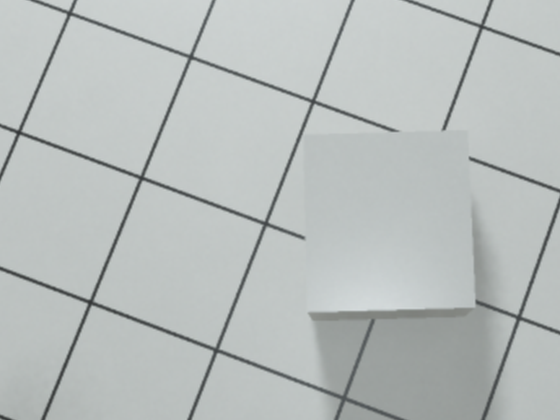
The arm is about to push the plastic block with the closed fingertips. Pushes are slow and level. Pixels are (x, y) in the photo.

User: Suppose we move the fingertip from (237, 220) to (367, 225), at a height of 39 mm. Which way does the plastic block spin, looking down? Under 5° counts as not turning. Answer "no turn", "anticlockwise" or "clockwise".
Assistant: no turn
